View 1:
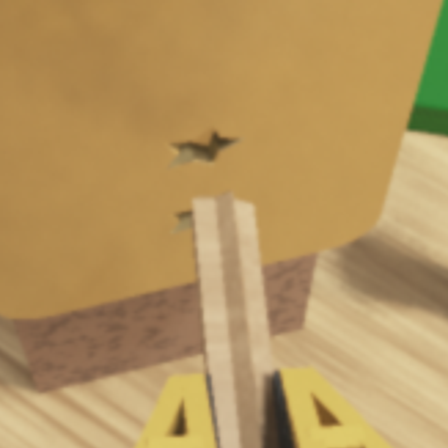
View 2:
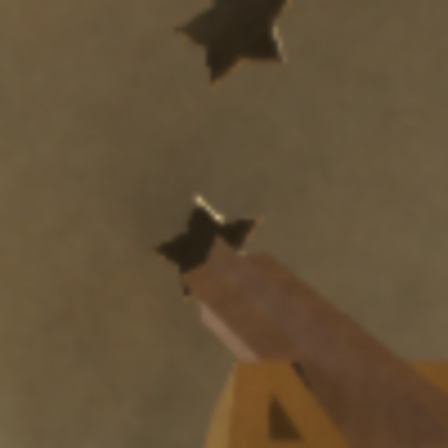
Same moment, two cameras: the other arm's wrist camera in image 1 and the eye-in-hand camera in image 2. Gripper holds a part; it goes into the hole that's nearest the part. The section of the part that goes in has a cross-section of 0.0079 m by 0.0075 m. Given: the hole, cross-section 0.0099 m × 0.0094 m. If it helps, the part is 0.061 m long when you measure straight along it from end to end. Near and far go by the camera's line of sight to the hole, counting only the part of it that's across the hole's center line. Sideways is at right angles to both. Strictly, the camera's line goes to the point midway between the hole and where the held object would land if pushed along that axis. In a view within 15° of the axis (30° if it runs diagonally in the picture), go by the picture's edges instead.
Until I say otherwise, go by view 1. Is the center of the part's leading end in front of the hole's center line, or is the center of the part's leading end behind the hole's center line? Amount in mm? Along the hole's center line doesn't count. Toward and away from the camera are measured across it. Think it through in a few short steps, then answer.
View 1: leading end at [218, 202], hole at [201, 149]
View 2: leading end at [221, 275], hole at [208, 250]
Let g be the gap along the axis, d the offset away from view 1's camera, and s the offset to the right in view 1
s ≈ 0.3 mm
In view 1 it looks 6.8 mm out along the axis: 0.9 g + 0.44 d = 6.8
In view 2 it looks 2.6 mm out along the axis: 0.37 g - 0.83 d - 0.42 s = 2.6
Solving: g = 7.5 mm, d = 0.1 mm
Answer: behind, 0.1 mm
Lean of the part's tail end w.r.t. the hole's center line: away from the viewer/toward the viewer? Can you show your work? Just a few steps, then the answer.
If it were straight, the part would be seen about 66° from end-on
It's seen about 65° from end-on
Its tail end leans 66 - 65 = 1° toward the viewer, so its leading end points away from the viewer
Answer: toward
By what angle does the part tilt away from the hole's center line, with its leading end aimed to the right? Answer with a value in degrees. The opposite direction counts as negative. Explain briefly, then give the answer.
Leading end at [218, 202]
20 mm back along its center line: [235, 363]
If it were straight, that would be at [264, 359]
The difference has a component of 28.8 px to the left
At about 8.86 px/mm, that's 28.8 / 8.86 = 3.3 mm
Its tail end leans asin(3.3 / 20) = 9° that way, so its leading end points to the right
Answer: 9
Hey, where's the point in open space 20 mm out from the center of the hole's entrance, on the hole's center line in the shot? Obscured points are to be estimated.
[244, 298]
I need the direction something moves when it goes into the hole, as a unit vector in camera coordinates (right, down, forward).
[-0.24, -0.81, 0.54]
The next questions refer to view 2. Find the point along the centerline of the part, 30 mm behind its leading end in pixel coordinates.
[384, 424]
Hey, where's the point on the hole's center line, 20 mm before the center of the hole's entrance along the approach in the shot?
[255, 328]
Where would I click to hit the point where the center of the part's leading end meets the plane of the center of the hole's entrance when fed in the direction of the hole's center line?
[205, 249]
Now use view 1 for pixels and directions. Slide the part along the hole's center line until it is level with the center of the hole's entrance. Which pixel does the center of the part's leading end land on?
[203, 148]
